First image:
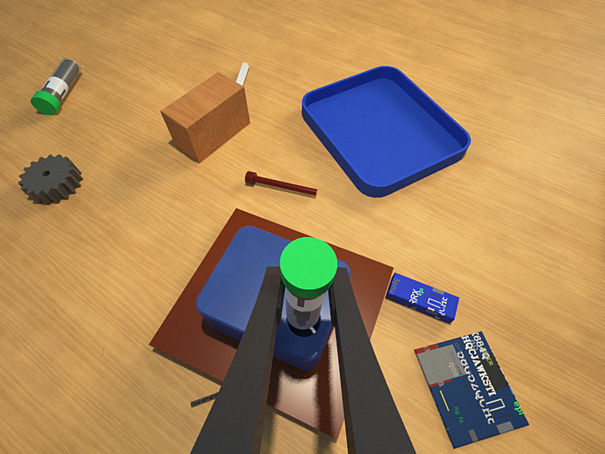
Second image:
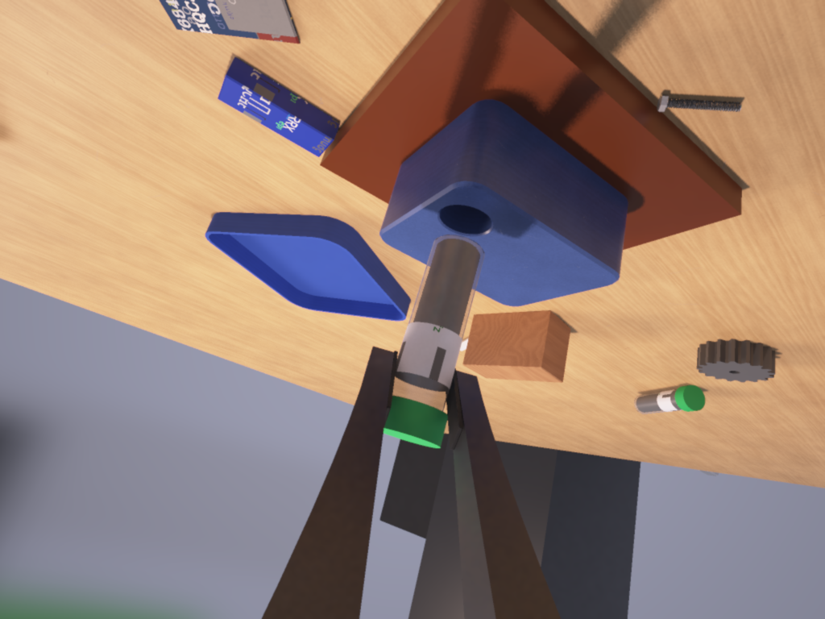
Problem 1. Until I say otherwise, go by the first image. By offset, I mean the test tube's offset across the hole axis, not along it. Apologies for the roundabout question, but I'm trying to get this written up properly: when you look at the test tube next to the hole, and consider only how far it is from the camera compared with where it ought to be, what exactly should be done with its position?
Move it closer to the camera

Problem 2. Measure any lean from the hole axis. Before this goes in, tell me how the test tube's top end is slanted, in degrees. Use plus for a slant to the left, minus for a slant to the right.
-2°

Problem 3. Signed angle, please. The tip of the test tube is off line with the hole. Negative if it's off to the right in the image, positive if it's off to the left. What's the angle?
2°
